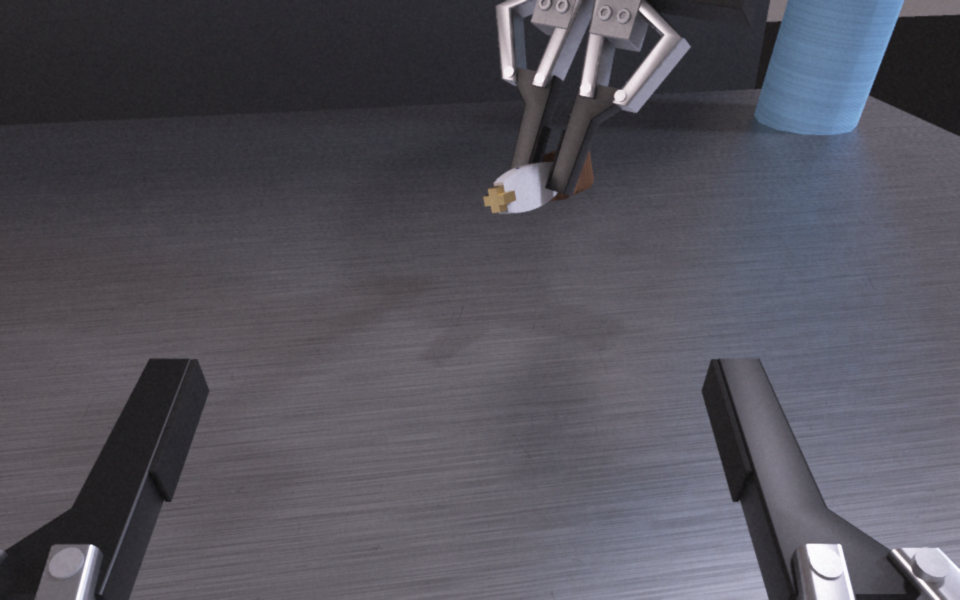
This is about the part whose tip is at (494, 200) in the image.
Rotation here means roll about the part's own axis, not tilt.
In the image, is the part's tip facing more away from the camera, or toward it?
toward
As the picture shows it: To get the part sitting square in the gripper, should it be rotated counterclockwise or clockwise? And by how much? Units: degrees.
clockwise, 20 degrees
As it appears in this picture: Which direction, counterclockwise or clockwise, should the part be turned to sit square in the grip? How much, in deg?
clockwise, 20 degrees
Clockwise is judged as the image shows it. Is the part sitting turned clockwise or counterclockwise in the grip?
counterclockwise
